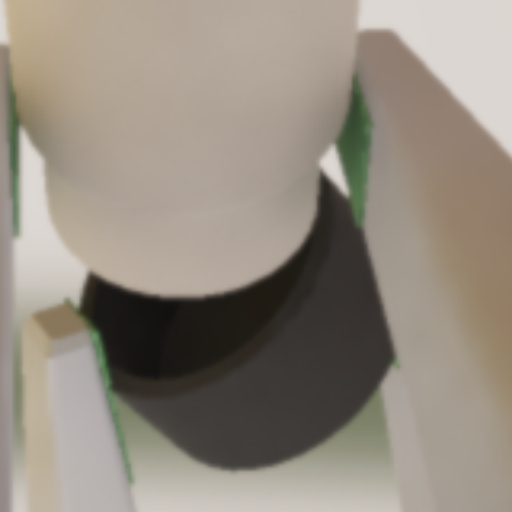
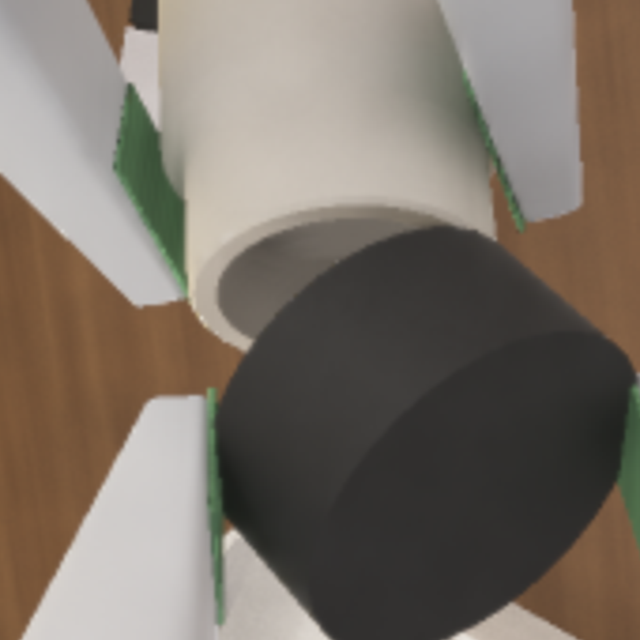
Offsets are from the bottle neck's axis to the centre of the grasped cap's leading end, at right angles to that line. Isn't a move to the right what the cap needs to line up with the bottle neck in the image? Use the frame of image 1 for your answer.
No
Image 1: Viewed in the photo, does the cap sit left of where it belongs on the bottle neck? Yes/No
No
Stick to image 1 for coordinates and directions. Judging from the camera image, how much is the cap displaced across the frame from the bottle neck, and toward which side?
2 mm toward the right
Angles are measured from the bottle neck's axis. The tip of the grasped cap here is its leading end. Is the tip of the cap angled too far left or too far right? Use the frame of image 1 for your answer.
Too far left
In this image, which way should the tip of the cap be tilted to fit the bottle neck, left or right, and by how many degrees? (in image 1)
Right, 34 degrees
